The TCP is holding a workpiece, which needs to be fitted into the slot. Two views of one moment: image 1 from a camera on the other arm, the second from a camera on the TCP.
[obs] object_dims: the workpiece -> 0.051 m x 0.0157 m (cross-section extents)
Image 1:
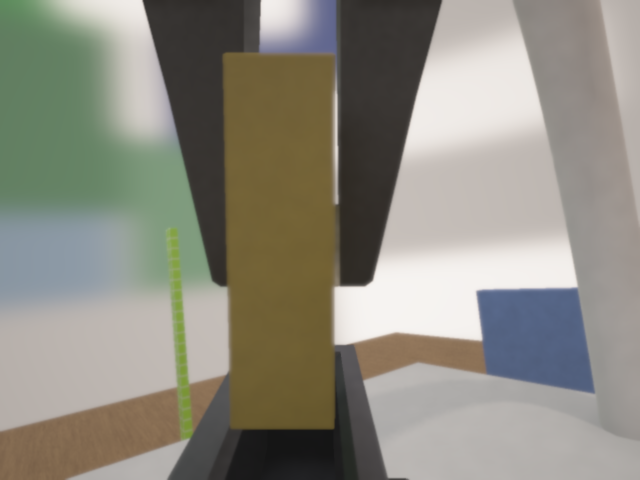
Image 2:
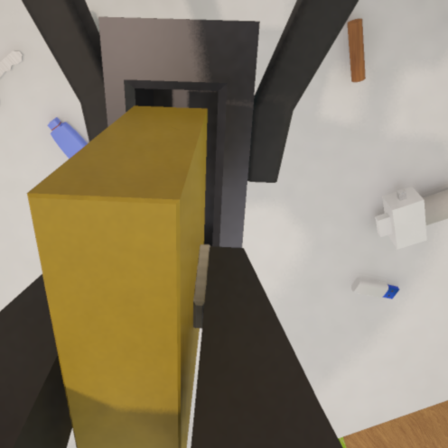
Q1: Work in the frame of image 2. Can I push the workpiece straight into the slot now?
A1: Yes. It's lined up and straight, so guide it straight in.

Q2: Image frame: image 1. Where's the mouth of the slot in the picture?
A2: (293, 400)

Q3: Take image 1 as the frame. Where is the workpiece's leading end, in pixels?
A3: (293, 363)

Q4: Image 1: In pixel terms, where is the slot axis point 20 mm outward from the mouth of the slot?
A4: (293, 310)

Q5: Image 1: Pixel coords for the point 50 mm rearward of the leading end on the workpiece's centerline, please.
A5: (292, 129)

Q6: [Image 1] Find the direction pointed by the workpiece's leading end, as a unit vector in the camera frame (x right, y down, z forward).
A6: [0.00, 1.00, 0.08]

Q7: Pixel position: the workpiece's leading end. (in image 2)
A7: (172, 217)

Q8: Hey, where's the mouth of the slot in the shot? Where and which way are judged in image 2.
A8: (176, 203)

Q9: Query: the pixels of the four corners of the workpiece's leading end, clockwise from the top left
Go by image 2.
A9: (134, 105), (207, 108), (202, 305), (145, 302)

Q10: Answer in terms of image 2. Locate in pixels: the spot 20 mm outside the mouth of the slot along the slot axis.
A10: (165, 236)

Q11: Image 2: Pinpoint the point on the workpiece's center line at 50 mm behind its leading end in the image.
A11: (129, 354)

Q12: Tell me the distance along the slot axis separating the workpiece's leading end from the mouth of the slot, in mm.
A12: 8.3 mm

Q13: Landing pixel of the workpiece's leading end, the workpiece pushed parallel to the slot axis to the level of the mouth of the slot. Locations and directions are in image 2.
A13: (176, 205)

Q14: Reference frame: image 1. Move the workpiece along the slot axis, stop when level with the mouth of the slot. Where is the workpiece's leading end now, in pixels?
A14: (293, 400)

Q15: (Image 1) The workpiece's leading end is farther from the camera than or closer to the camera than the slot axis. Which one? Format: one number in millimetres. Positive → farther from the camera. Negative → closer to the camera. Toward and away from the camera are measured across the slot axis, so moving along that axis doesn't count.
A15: 0.3
